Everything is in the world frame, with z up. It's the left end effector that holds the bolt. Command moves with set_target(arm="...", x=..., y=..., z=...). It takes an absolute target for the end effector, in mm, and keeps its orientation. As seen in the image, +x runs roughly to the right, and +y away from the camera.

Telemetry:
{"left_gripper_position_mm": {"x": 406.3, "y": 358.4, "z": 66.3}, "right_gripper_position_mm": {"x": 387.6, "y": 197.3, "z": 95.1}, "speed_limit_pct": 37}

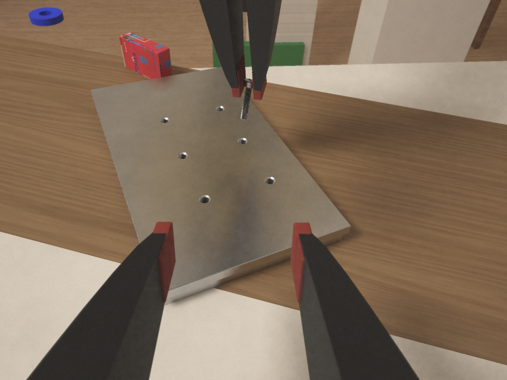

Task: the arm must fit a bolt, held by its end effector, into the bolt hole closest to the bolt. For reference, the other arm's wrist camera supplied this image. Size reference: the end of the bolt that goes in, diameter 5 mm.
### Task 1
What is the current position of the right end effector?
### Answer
{"x": 387.6, "y": 197.3, "z": 95.1}
